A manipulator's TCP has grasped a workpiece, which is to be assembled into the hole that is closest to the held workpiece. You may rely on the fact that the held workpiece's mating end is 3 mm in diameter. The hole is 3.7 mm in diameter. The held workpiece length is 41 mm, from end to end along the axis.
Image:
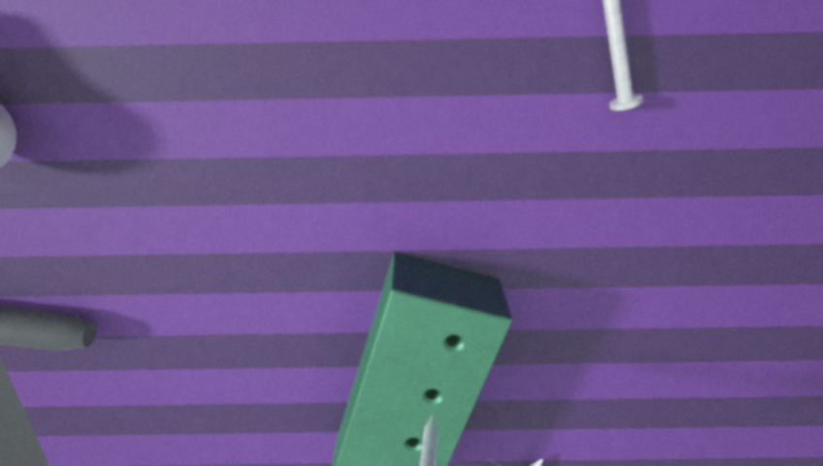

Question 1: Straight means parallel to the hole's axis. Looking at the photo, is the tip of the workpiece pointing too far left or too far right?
It's pointing too far right.

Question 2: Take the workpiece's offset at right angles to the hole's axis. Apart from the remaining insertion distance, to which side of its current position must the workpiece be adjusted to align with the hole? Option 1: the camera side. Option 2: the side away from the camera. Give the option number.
2

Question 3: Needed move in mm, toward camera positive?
-3.6 mm
